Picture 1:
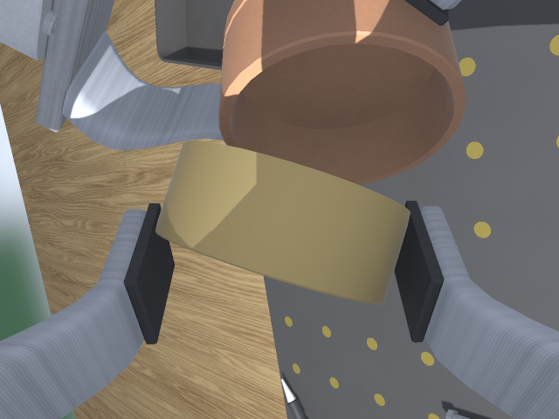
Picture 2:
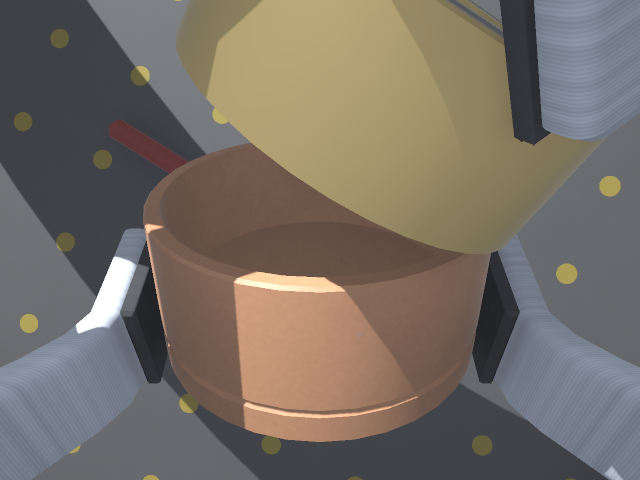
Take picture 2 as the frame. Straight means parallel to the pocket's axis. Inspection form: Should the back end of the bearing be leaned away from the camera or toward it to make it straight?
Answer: The back end should be leaned 4° away from the camera.
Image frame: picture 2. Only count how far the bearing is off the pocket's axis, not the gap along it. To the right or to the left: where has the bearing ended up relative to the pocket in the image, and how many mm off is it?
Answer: To the right, 4.6 mm
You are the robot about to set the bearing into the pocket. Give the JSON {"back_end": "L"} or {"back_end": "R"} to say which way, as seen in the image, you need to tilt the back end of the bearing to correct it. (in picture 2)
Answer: {"back_end": "L"}
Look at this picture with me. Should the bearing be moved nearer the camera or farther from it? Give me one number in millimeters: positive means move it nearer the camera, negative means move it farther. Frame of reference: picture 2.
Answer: -7.8 mm
